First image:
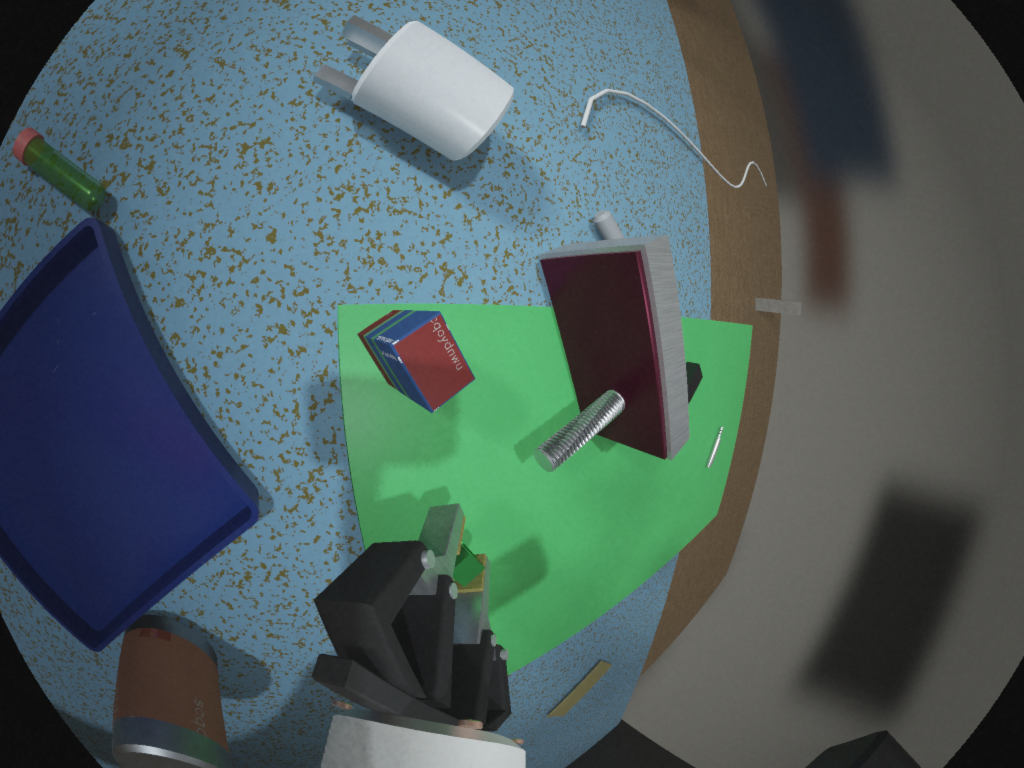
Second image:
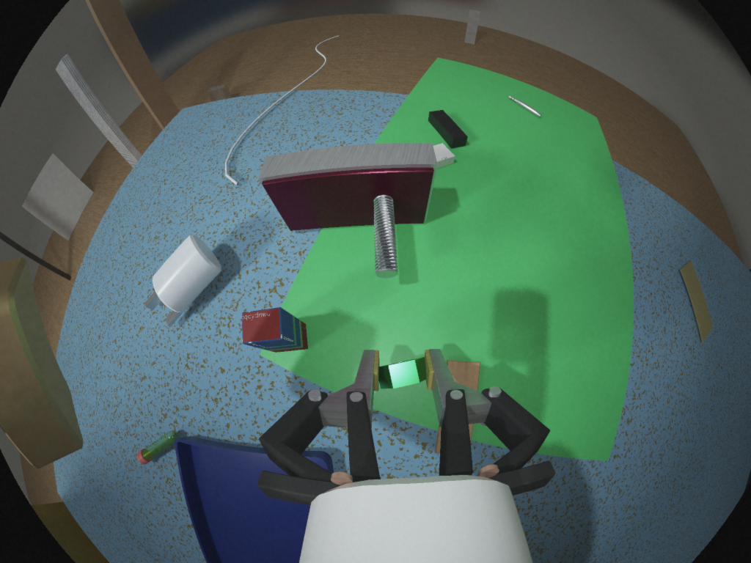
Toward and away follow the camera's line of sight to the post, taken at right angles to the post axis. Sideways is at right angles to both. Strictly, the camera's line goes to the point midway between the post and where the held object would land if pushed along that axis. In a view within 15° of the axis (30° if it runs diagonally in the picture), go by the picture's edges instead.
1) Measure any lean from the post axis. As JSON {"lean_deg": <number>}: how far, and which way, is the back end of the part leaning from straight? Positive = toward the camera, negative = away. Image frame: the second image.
{"lean_deg": -3}

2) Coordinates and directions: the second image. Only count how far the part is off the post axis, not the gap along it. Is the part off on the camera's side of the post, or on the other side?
the camera's side

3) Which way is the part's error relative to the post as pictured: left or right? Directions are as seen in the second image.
Right

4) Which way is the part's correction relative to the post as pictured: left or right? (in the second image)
Left

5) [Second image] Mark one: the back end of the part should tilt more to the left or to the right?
left

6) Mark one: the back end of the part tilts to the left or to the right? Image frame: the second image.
right
